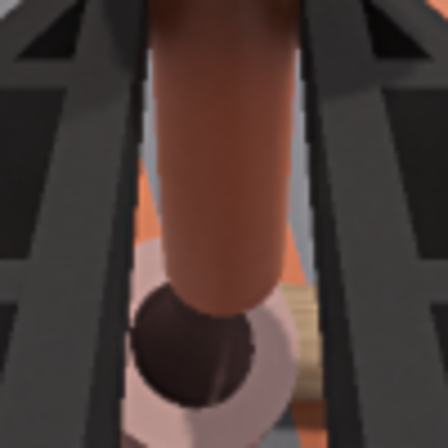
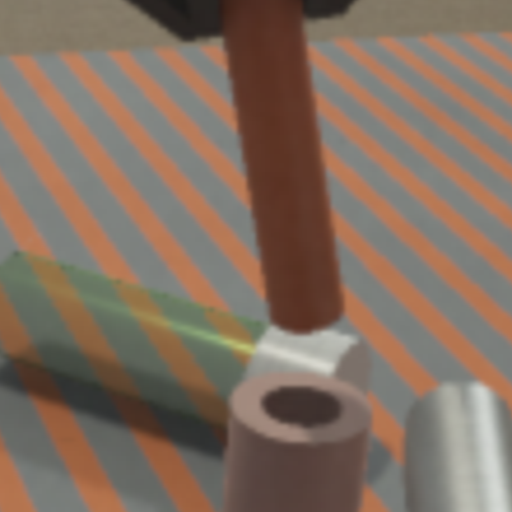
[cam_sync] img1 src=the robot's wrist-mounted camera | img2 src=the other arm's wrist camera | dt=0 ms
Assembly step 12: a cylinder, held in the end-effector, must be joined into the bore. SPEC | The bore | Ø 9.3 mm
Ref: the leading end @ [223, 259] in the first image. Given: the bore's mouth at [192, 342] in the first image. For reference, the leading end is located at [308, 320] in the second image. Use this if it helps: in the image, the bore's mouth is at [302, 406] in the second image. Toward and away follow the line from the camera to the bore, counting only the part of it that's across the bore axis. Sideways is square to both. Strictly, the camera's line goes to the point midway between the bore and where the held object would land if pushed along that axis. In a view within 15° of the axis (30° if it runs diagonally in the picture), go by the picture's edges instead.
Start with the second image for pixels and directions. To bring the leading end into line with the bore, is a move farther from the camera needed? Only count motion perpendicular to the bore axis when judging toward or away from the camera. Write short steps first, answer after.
The second image: leading end at [308, 320], bore at [302, 406]
The first image: leading end at [223, 259], bore at [192, 342]
Let g be the gap along the axis, d the offset away from the second image's camera, and s the offset to the right in the second image
s ≈ -0.2 mm
In the second image it looks 9.5 mm out along the axis: 0.87 g + 0.5 d = 9.5
In the first image it looks 5.7 mm out along the axis: 0.38 g + 0.86 d + 0.34 s = 5.7
Solving: g = 9.5 mm, d = 2.5 mm
Answer: No

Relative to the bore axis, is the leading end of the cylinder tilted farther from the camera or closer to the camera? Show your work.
If it were straight, the cylinder would be seen about 63° from end-on
It's seen about 62° from end-on
Its back end leans 63 - 62 = 1° closer to the camera, so its leading end points farther from the camera
Answer: Farther

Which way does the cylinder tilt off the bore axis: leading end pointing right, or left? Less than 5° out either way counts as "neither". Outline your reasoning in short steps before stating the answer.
Leading end at [308, 320]
30 mm back along its center line: [268, 65]
If it were straight, that would be at [334, 62]
The difference has a component of 64.5 px left
At about 9.7 px/mm, that's 64.5 / 9.7 = 6.6 mm
Its back end leans asin(6.6 / 30) = 13° that way, so its leading end points right
Answer: Right
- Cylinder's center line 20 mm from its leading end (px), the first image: [223, 135]
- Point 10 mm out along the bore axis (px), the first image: [223, 292]
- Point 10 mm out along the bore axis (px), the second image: [309, 326]
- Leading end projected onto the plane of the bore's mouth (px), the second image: [301, 395]
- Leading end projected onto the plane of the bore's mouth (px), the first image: [194, 308]
